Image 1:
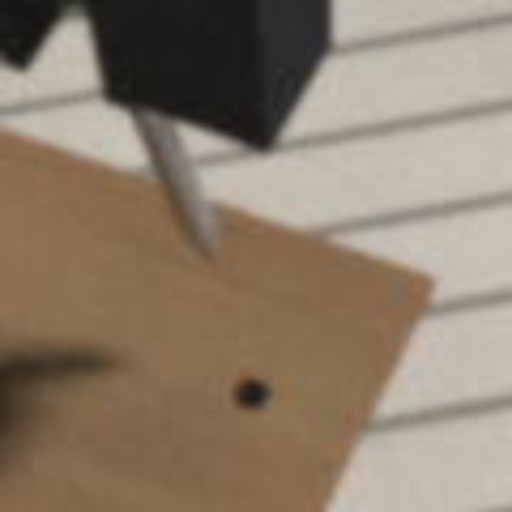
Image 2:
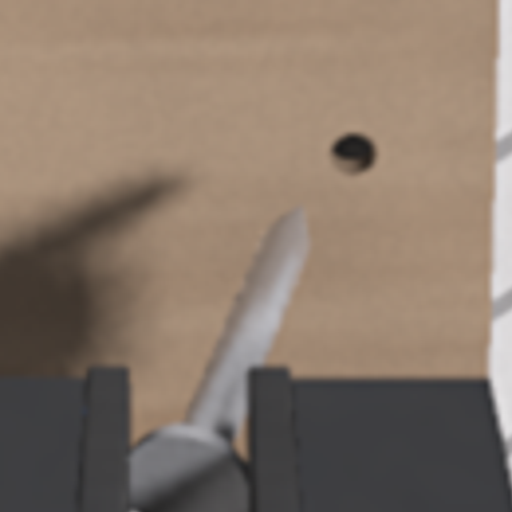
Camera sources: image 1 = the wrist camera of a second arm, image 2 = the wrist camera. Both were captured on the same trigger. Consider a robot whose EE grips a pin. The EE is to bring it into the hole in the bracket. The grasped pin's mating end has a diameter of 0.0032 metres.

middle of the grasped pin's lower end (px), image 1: (213, 263)
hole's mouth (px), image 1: (250, 393)
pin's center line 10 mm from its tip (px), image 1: (180, 183)
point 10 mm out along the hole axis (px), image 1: (247, 334)
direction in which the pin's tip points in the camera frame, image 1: [0.29, 0.52, 0.80]
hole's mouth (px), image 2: (353, 154)
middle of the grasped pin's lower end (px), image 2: (299, 207)
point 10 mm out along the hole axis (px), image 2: (363, 220)
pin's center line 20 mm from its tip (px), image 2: (234, 369)
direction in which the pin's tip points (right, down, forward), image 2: [0.23, -0.37, 0.90]
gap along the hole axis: 14 mm
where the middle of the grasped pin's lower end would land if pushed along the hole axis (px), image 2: (290, 116)
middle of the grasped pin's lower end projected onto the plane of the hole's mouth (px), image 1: (221, 349)
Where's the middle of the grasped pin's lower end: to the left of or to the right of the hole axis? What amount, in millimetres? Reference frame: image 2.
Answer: 4 mm left
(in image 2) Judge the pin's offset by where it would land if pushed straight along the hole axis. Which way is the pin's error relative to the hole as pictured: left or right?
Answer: Left
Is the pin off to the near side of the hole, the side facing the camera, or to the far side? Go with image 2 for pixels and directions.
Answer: near
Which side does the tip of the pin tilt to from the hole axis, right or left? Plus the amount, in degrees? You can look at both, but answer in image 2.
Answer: 13.9° right
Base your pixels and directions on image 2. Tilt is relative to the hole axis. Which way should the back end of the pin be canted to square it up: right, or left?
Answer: It should be canted right.
